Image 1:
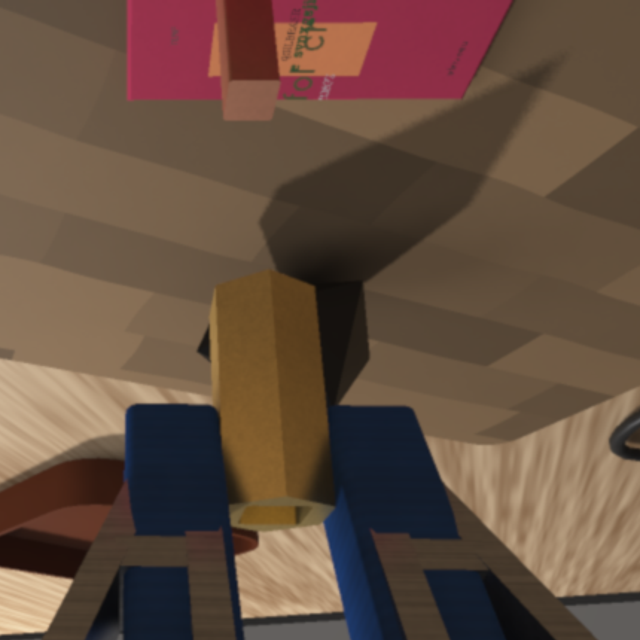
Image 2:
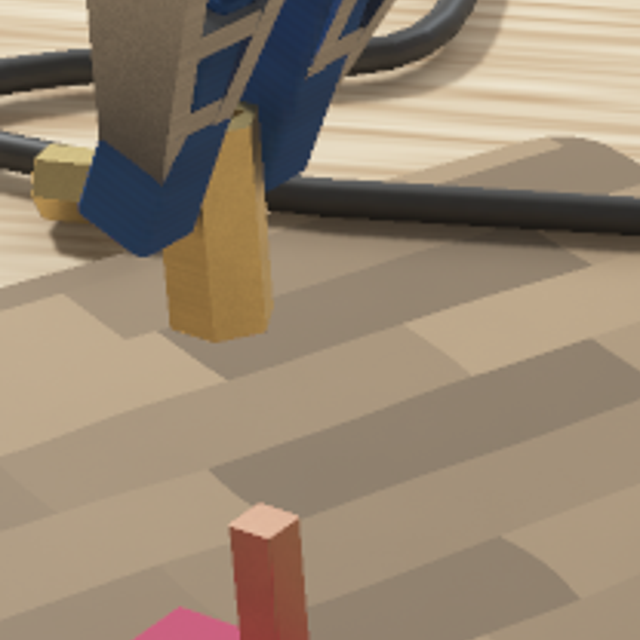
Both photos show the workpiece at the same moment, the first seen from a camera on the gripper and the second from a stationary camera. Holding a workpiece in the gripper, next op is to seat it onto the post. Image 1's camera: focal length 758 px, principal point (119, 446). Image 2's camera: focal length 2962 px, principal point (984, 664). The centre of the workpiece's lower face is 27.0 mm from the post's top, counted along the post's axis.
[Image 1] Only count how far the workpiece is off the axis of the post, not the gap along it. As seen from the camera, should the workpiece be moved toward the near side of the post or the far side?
near
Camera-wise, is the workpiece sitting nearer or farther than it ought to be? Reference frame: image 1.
farther
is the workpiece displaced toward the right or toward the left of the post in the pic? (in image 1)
toward the left
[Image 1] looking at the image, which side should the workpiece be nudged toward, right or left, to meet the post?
right
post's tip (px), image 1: (251, 101)
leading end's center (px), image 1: (259, 299)
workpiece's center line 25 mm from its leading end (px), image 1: (273, 503)
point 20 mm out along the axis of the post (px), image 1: (262, 231)
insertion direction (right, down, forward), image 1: [0.00, -0.93, 0.37]
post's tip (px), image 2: (264, 520)
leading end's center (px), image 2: (222, 320)
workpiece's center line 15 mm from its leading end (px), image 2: (212, 205)
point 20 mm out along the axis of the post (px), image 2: (251, 379)
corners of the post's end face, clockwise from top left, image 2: (227, 525), (259, 502), (300, 516), (268, 539)
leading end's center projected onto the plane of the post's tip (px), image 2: (240, 512)
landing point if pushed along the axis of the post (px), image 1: (246, 123)
